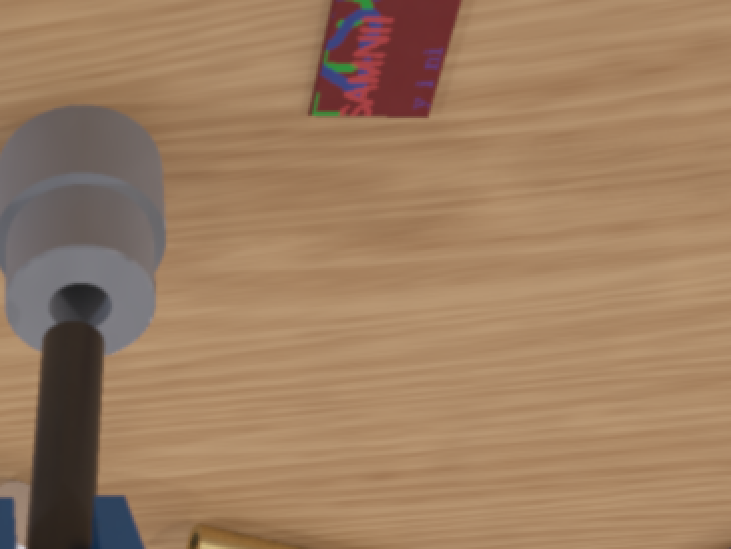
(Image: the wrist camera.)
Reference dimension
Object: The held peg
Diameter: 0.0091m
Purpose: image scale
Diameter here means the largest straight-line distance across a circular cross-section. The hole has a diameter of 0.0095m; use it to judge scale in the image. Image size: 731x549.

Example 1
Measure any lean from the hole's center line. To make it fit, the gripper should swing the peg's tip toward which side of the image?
Left

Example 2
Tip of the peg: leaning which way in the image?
Right

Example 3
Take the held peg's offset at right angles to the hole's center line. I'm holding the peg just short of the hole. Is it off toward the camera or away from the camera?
It's off toward the camera.

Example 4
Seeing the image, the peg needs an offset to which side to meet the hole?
The right

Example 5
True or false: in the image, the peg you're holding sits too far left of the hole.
True

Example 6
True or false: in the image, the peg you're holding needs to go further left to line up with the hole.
False
